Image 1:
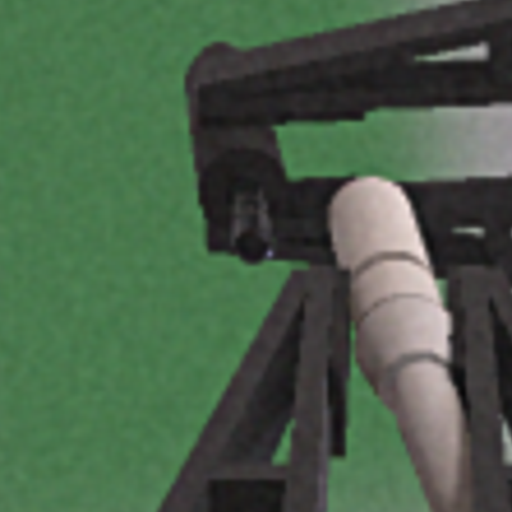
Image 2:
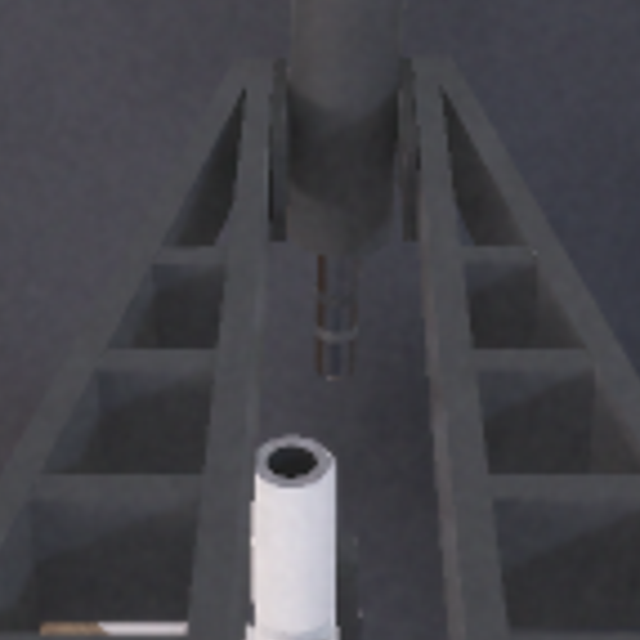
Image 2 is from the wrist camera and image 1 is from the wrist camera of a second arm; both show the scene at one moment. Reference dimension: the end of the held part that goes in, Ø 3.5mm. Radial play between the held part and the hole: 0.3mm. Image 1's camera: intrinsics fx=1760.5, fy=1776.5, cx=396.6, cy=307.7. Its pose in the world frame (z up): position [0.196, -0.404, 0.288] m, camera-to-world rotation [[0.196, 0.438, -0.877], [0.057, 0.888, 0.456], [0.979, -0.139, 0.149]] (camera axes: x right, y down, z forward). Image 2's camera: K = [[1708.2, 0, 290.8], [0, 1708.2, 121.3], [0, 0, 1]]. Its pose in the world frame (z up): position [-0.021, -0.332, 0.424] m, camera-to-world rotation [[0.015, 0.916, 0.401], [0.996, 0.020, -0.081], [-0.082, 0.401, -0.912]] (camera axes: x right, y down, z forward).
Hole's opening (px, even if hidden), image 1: x=369, y=214
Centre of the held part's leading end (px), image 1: x=254, y=248
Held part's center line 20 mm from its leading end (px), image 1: x=239, y=169
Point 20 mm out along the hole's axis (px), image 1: x=345, y=129
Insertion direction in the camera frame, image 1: [0.13, 0.45, -0.89]
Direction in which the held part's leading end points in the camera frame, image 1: [0.15, 0.41, -0.90]
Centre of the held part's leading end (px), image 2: x=334, y=372
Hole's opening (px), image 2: x=291, y=462
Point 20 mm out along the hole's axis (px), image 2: x=286, y=251
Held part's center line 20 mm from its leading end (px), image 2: x=341, y=165
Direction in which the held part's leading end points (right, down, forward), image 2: [-0.02, 0.89, 0.45]
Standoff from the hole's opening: 1.8 mm
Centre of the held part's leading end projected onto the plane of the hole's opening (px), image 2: x=334, y=389
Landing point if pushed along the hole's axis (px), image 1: x=255, y=257
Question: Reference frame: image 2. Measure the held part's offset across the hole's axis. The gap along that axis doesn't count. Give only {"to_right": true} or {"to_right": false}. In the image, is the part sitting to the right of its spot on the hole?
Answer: {"to_right": true}
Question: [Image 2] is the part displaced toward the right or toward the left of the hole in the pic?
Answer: toward the right
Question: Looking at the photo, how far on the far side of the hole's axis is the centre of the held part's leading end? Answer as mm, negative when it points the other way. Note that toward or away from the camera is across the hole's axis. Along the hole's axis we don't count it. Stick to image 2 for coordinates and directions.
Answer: 9.7
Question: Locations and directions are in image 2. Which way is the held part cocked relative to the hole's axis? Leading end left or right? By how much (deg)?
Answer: 2° left
